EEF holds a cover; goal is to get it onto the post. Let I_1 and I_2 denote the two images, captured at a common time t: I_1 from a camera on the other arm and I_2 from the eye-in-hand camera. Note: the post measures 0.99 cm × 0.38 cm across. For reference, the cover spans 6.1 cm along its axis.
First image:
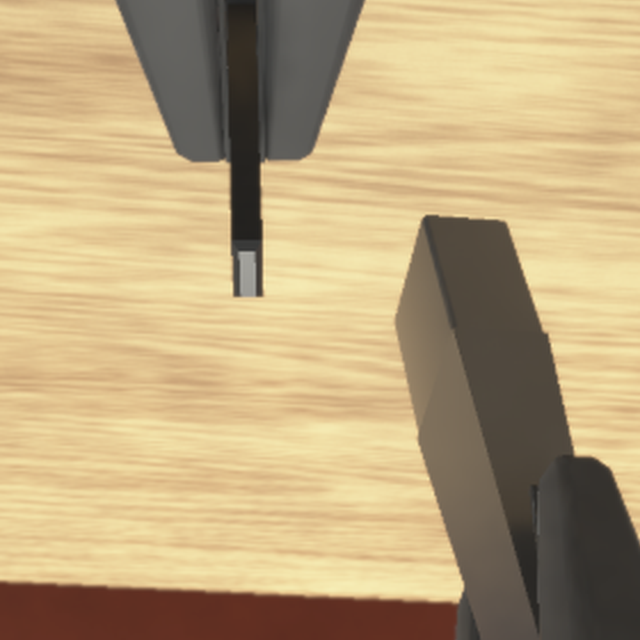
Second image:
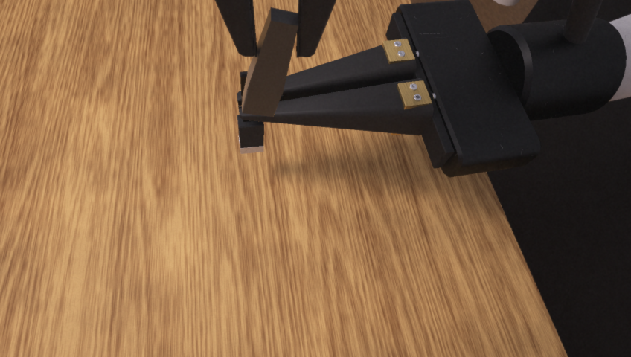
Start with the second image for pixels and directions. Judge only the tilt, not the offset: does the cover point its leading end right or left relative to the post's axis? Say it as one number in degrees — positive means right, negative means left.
-9
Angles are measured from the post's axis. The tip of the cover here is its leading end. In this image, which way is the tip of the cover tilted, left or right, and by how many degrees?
Left, 9 degrees
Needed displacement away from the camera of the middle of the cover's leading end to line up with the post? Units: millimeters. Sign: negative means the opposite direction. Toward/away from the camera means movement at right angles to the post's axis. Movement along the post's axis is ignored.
23.8
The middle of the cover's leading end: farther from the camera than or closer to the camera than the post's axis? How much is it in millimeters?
Closer, 23.8 mm
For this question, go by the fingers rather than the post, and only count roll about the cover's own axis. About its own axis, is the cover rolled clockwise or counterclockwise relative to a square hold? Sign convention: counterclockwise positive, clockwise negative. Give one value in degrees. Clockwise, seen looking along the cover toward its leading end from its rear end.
0
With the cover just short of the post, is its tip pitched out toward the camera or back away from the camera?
Back away from the camera
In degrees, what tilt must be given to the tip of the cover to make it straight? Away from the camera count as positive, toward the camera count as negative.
-2°
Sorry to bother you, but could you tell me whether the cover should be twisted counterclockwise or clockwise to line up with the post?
Counterclockwise
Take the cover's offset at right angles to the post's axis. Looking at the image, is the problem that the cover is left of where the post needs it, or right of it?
It's right of it.
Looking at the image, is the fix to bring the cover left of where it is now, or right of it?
The fix is to bring it left.
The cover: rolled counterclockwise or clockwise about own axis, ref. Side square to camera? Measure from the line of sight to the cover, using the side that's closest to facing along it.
Counterclockwise
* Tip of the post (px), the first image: [247, 275]
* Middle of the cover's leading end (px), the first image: [448, 273]
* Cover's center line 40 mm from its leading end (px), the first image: [518, 531]
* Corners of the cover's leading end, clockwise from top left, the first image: [422, 212], [508, 219], [471, 328], [392, 323]
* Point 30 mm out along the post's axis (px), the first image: [253, 485]
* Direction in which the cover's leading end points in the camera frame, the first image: [-0.11, -0.77, 0.62]
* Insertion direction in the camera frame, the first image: [-0.05, -0.87, 0.50]
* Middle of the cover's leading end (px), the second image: [257, 106]
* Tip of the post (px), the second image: [249, 72]
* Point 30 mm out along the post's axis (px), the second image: [248, 29]
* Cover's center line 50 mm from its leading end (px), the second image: [278, 37]
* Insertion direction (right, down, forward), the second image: [-0.14, 0.43, 0.89]
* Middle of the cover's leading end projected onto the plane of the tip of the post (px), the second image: [257, 108]
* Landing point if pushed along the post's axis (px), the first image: [446, 263]
